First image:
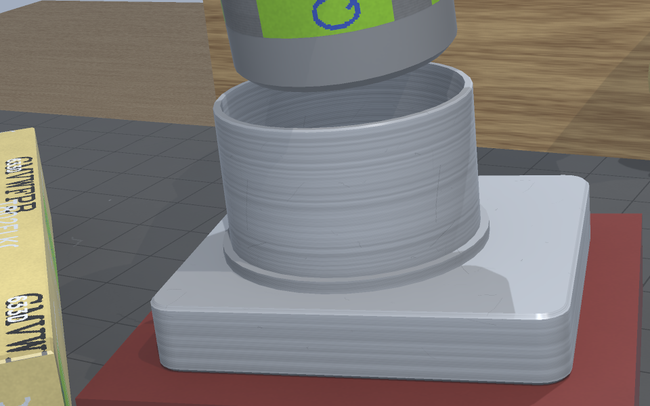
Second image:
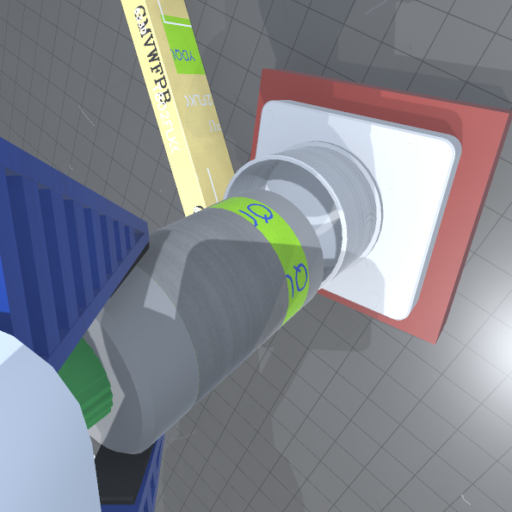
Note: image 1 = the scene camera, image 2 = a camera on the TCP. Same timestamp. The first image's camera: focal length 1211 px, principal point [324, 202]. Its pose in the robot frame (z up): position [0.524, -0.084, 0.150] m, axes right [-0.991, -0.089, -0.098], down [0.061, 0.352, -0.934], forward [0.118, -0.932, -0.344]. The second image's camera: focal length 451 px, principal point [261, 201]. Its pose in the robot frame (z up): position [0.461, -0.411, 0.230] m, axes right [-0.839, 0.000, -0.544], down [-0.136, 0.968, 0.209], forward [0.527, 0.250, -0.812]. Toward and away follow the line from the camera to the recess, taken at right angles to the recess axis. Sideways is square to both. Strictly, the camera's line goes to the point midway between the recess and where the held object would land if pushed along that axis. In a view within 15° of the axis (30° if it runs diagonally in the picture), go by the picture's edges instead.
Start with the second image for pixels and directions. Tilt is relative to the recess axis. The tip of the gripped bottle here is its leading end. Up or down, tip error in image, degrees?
Up 3°
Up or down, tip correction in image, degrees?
Down 3°
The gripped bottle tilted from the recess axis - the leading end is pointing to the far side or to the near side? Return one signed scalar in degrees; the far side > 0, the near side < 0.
-6
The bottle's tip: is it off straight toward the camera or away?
Toward, by 6°.
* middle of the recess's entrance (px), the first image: [342, 91]
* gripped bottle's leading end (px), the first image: [346, 53]
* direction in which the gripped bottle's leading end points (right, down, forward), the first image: [0.16, 0.89, 0.43]
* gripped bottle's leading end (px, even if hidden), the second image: [270, 248]
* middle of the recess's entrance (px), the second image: [278, 227]
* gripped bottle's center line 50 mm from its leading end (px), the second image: [178, 308]
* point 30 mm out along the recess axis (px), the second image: [235, 249]
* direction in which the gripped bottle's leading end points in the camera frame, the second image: [0.59, -0.29, 0.75]
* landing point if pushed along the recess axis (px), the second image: [283, 241]
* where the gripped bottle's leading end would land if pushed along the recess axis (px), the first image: [350, 97]
